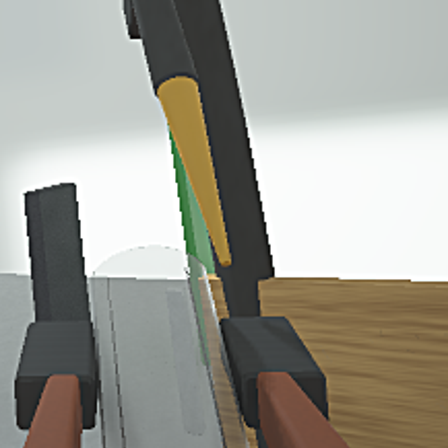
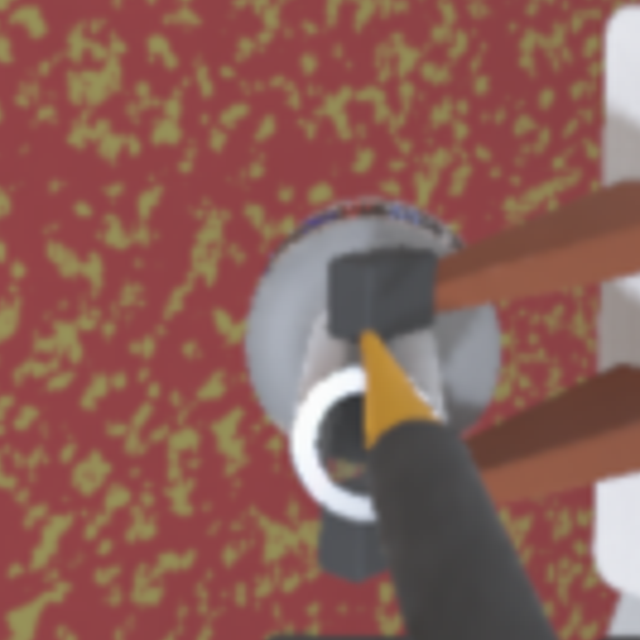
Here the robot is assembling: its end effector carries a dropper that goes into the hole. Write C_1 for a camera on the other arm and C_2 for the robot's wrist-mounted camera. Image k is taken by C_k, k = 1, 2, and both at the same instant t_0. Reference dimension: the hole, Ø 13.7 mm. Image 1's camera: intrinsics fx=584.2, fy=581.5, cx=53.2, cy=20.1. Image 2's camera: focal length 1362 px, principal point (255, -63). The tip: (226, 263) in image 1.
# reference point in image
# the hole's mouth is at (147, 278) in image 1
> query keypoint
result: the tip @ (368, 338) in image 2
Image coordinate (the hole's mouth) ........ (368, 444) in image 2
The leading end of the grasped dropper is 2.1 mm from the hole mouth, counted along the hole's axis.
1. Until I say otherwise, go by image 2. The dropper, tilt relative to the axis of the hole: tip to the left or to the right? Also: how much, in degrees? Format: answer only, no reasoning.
7.4 deg left
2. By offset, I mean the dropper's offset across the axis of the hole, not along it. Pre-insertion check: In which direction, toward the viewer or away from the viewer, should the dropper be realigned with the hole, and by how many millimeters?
Away from the viewer, 14 mm
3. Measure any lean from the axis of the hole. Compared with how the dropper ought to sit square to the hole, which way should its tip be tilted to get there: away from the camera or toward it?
Away from the camera
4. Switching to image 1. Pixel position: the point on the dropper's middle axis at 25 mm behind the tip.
(192, 143)
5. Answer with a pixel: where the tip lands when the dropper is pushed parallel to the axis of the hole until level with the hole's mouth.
(229, 274)
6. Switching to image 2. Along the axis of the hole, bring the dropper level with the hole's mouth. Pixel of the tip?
(368, 334)
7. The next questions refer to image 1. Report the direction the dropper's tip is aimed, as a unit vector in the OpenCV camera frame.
[0.05, 0.67, -0.74]
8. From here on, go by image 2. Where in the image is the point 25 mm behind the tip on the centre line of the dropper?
(396, 412)
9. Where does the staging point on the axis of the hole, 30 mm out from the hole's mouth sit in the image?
(364, 547)
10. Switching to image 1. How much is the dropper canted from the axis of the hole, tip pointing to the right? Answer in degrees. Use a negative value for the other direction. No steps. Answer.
0.5
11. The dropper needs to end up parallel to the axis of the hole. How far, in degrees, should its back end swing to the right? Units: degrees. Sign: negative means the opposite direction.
0.5
